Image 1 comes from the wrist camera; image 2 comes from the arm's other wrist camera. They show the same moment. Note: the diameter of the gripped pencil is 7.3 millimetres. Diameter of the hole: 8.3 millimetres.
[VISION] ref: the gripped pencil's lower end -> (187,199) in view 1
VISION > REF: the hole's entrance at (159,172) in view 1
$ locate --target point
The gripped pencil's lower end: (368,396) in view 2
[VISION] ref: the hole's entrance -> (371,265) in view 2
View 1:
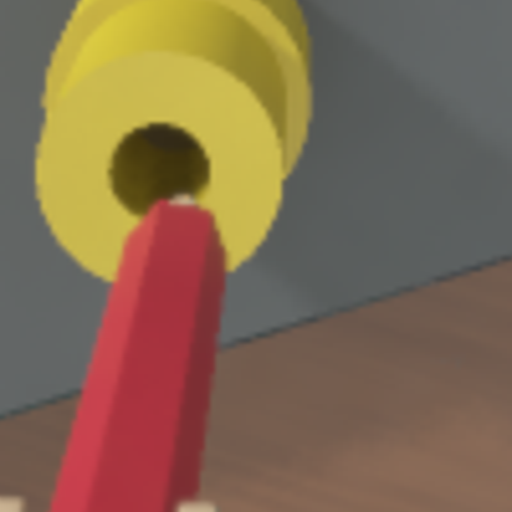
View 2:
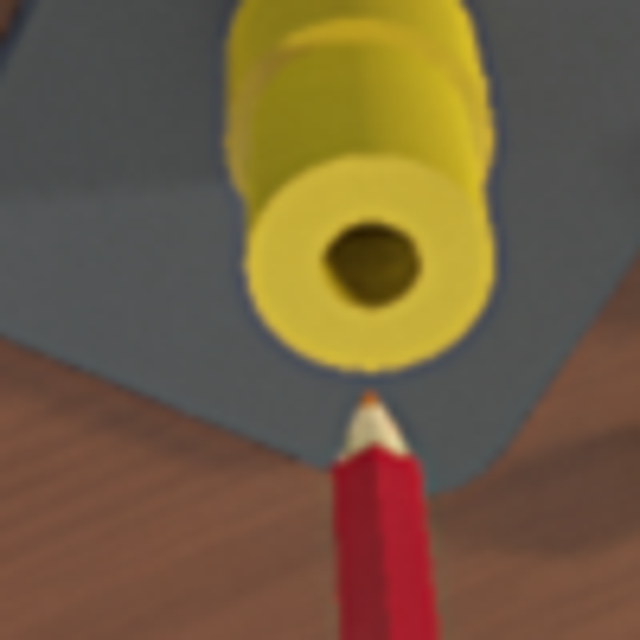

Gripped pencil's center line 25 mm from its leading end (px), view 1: (165,308)
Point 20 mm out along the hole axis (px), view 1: (140,247)
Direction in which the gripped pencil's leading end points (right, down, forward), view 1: [0.00, -0.11, 0.99]
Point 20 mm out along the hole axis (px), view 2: (383,395)
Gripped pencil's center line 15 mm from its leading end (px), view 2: (377,508)
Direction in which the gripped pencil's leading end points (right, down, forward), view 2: [-0.15, -0.53, 0.84]
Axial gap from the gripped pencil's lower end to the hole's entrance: 14 mm
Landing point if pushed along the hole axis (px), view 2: (360,303)
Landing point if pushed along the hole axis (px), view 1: (197,149)
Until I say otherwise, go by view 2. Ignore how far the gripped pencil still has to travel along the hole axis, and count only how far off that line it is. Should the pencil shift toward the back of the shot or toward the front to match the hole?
Toward the front
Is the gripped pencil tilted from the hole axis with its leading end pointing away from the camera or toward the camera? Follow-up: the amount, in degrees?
0 deg
